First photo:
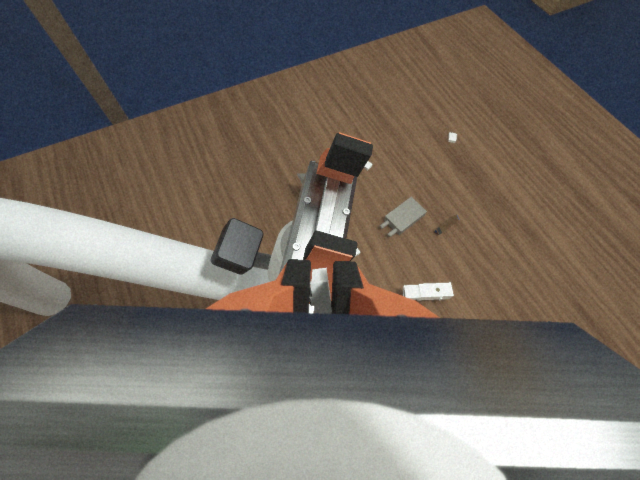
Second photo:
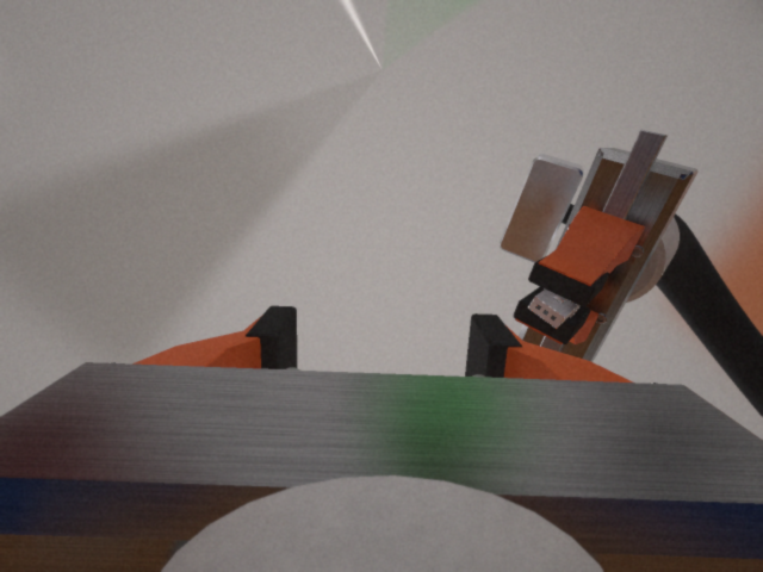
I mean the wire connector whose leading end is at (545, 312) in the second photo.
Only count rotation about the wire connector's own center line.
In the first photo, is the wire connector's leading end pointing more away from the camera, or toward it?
away
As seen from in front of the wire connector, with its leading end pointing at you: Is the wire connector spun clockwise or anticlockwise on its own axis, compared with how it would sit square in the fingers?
clockwise
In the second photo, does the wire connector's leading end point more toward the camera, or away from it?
toward
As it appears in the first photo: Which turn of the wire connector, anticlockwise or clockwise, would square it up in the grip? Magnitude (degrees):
clockwise, 10°
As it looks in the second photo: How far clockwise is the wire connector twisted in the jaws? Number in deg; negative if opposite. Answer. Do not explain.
+10
